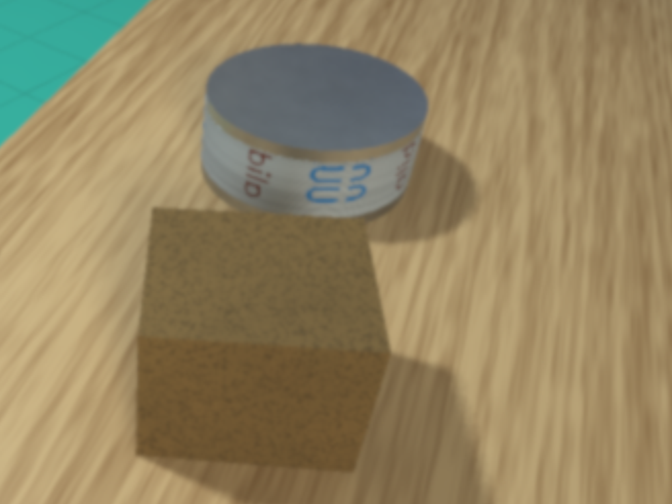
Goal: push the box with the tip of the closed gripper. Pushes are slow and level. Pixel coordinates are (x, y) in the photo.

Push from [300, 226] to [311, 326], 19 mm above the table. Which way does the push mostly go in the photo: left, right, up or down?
down

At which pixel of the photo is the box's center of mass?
[250, 336]

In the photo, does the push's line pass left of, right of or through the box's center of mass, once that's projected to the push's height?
Right of it

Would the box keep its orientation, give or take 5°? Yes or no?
No
